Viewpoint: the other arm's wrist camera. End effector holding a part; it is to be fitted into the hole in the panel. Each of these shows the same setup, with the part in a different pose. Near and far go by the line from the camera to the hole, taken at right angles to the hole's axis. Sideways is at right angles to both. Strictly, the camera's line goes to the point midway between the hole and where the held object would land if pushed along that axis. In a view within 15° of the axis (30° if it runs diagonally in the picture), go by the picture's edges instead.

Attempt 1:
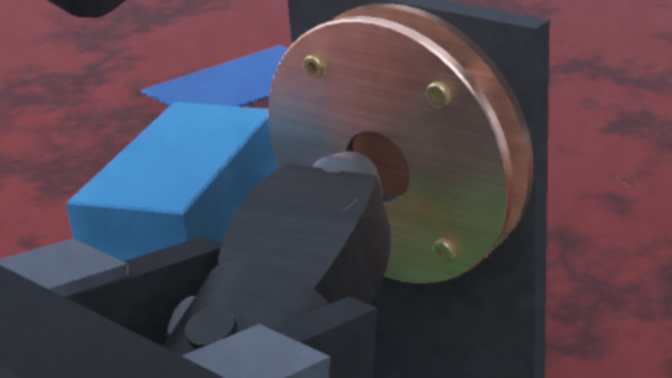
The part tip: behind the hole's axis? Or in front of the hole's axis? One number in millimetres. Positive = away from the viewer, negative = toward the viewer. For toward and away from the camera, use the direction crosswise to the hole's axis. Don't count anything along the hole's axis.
0.3

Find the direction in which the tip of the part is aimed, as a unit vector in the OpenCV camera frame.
[0.29, -0.68, 0.67]

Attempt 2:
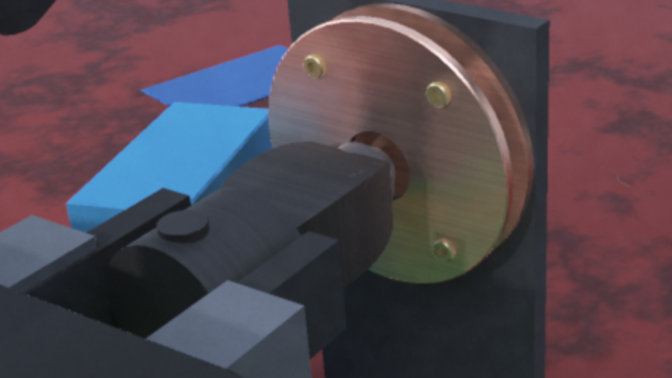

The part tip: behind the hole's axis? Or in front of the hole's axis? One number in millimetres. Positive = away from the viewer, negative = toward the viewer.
0.0

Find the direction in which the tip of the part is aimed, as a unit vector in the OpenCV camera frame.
[0.47, -0.42, 0.77]

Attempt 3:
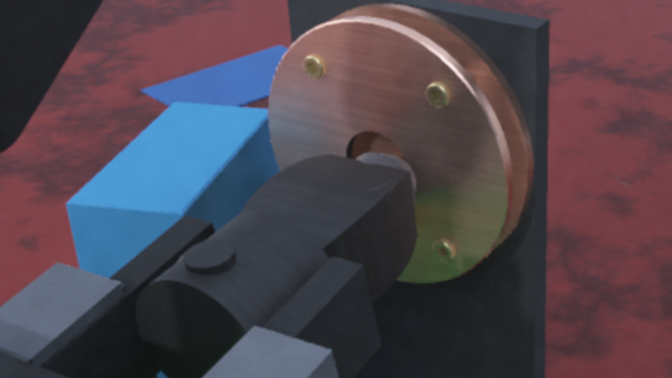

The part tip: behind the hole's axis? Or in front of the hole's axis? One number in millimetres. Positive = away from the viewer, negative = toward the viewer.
-4.1

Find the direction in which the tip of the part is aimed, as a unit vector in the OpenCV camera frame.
[0.45, -0.48, 0.75]

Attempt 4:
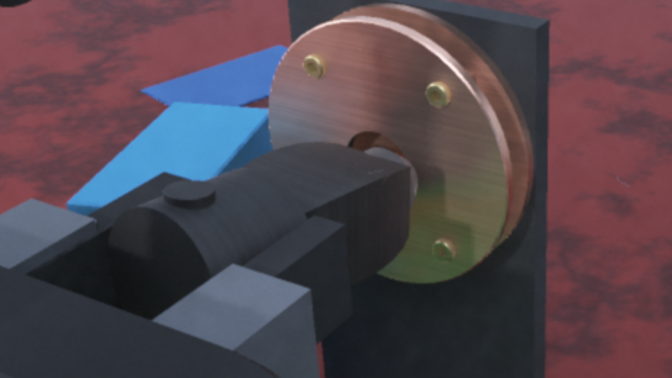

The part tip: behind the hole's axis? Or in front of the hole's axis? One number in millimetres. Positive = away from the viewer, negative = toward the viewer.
-5.1

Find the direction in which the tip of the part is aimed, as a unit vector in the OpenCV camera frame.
[0.55, -0.29, 0.78]

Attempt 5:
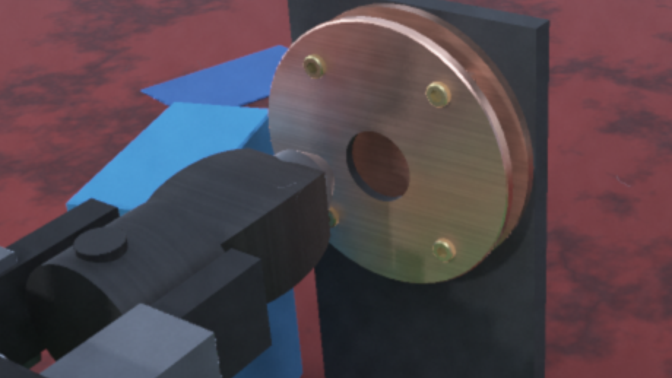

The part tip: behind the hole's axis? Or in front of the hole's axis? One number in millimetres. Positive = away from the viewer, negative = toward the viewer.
7.6

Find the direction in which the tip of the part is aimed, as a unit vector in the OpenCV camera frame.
[0.49, -0.44, 0.75]

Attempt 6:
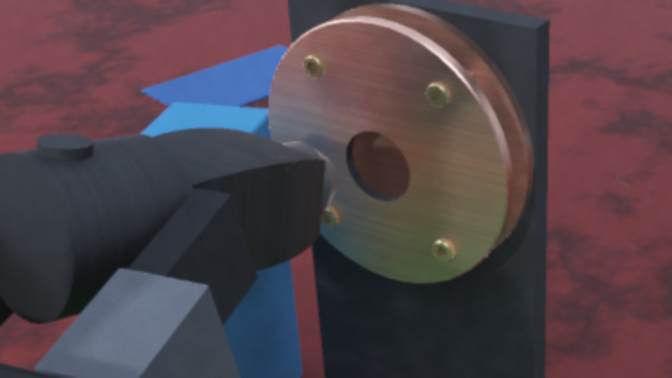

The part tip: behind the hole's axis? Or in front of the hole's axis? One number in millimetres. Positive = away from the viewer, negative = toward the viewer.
-3.9

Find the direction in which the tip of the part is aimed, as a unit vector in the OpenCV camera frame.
[0.60, -0.16, 0.78]

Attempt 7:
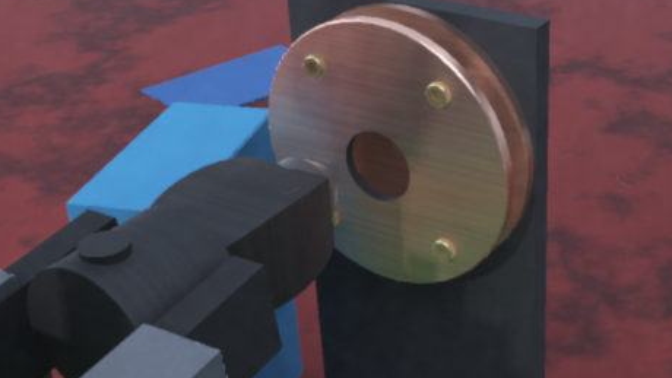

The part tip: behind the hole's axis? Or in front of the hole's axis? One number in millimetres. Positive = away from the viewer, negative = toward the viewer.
5.8

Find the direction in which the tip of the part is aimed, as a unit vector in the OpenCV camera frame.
[0.47, -0.42, 0.77]

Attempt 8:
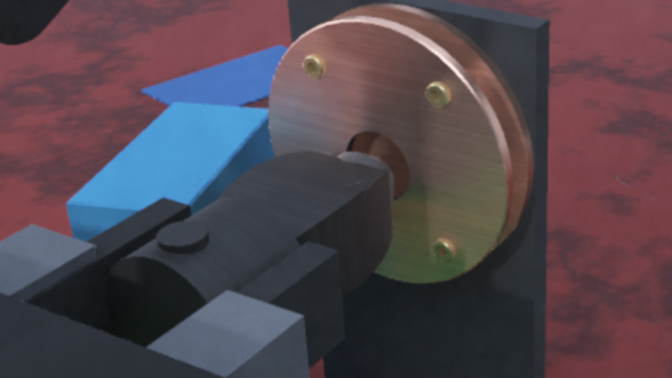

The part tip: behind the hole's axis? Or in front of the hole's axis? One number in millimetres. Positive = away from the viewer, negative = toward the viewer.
1.6

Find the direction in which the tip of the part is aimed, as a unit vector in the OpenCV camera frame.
[0.47, -0.42, 0.77]
